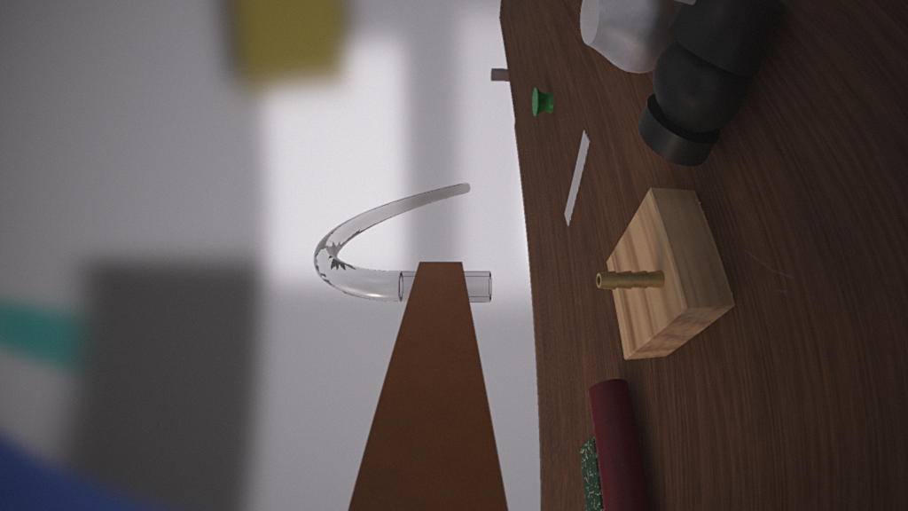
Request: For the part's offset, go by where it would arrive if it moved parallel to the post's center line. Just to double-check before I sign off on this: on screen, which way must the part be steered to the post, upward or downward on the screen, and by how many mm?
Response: Upward, 2 mm

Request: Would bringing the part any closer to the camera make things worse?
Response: No

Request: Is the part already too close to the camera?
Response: No

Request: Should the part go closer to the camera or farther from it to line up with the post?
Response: Closer
